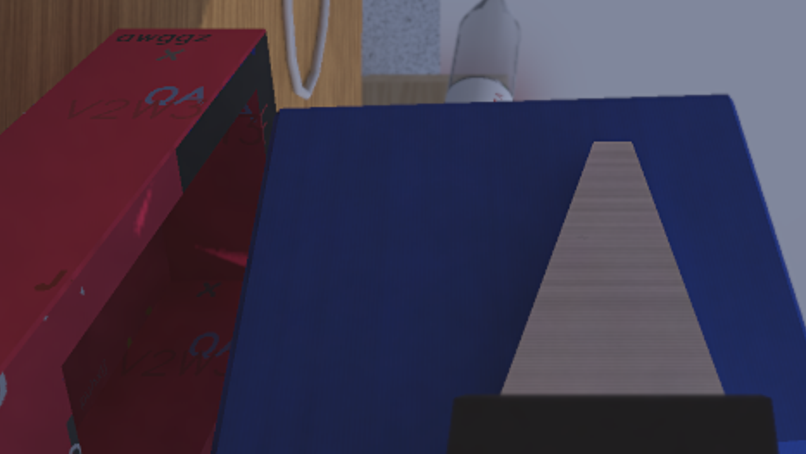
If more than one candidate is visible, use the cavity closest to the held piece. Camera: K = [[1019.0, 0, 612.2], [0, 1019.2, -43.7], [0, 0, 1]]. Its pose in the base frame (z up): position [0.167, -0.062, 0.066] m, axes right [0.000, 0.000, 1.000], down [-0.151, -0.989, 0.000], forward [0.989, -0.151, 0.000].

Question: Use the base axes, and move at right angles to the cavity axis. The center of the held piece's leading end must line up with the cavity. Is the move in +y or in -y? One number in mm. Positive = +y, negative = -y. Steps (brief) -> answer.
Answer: Move down in the image ≈ -3.2 mm, along [-0.48, -0.88, 0.00]
Move away from the camera ≈ -2.4 mm, along [0.88, -0.48, 0.00]
y: -3.2 × -0.88 + -2.4 × -0.48 = 4.0 mm
=> 4.0

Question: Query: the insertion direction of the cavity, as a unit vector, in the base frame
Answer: [0.00, 0.00, -1.00]

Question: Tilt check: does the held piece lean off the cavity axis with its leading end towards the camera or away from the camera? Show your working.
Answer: If it were straight, the held piece would be seen about 72° from end-on
It's seen about 80° from end-on
Its back end leans 80 - 72 = 8° away from the camera, so its leading end points towards the camera
=> towards

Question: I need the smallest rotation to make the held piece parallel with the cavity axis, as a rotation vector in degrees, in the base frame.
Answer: [-1, -9, 0]

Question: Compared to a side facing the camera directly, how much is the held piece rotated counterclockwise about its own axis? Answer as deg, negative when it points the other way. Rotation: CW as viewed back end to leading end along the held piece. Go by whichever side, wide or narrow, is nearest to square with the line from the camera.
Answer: -34

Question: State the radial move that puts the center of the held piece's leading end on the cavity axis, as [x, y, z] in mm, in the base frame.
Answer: [-0.6, 3.9, 0.0]

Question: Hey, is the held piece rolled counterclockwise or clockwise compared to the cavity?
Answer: counterclockwise

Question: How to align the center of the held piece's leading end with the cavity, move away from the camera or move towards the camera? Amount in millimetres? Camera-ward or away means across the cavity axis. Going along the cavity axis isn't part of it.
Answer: towards, 2.4 mm

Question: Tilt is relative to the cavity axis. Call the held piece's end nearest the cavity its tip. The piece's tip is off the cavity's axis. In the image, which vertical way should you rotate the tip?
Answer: Up

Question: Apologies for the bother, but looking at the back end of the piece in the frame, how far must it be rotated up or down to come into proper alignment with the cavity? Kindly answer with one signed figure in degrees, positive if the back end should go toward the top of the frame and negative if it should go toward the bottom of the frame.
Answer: -4°

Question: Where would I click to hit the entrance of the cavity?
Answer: [199, 312]

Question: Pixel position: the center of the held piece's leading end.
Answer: [259, 342]

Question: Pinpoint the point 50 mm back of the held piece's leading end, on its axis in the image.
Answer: [689, 314]

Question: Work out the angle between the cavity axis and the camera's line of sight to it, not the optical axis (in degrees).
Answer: 69°

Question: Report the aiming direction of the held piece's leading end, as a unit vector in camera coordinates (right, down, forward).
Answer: [-0.99, 0.01, -0.15]

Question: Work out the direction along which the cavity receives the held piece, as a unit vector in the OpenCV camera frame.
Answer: [-1.00, 0.00, 0.00]

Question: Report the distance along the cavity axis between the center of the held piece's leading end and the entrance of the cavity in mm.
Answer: 6.3 mm

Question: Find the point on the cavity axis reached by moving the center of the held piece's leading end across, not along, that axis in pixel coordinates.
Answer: [255, 312]

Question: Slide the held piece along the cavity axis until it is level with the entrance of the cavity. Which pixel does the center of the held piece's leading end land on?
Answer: [203, 342]
